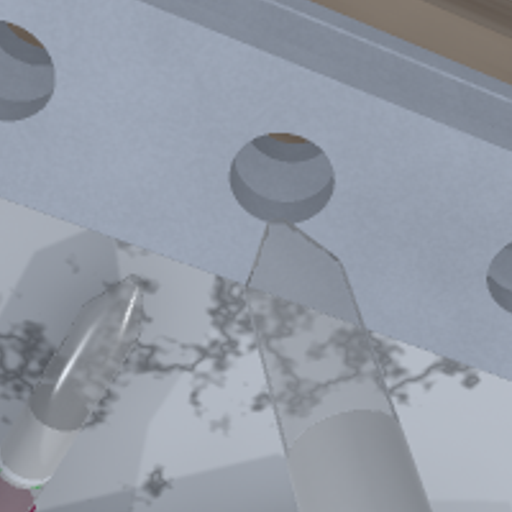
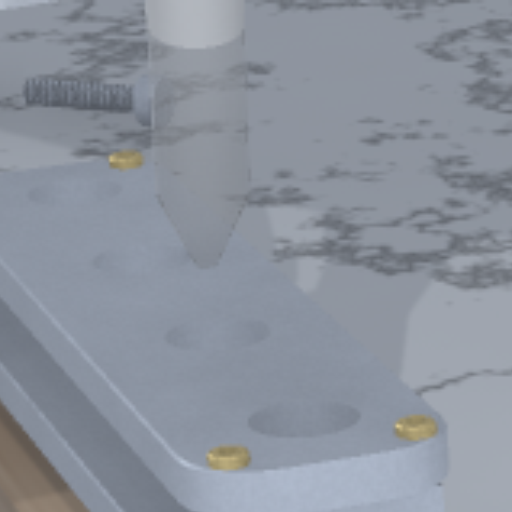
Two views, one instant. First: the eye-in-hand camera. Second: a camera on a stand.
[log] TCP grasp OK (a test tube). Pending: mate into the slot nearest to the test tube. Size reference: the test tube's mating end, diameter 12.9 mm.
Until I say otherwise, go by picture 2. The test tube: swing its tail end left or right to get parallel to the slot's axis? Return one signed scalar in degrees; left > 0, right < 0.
2
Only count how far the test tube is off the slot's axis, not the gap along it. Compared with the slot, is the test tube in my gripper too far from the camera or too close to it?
It's too close to the camera.
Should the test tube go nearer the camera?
No
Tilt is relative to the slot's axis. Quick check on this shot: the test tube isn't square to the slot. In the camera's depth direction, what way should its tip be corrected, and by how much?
Toward the camera, 18°
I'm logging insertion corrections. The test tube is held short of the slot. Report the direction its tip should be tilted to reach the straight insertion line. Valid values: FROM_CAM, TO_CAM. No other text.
TO_CAM
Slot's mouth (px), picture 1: (282, 179)
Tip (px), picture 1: (277, 226)
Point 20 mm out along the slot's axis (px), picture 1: (270, 258)
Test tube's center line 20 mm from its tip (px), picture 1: (310, 333)
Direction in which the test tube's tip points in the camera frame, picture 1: [-0.27, -0.60, 0.75]
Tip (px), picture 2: (206, 262)
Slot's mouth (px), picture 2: (218, 334)
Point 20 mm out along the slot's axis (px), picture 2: (206, 194)
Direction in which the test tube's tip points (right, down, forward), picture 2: [-0.07, 0.75, 0.66]
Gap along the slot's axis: 11 mm
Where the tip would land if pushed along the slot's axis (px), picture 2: (212, 336)
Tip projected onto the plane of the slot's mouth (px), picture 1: (283, 186)
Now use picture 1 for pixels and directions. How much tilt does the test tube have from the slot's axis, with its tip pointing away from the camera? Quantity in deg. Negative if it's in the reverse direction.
-7
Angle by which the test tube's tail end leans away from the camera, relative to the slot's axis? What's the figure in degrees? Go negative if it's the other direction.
7
